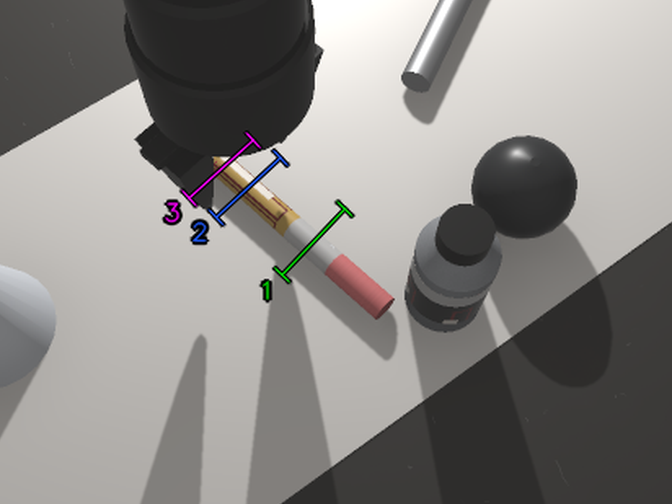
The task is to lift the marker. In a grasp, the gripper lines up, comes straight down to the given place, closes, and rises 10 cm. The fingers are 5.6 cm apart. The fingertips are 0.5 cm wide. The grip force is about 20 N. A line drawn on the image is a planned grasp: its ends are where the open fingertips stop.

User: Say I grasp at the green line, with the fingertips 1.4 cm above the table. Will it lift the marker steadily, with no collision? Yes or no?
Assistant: No
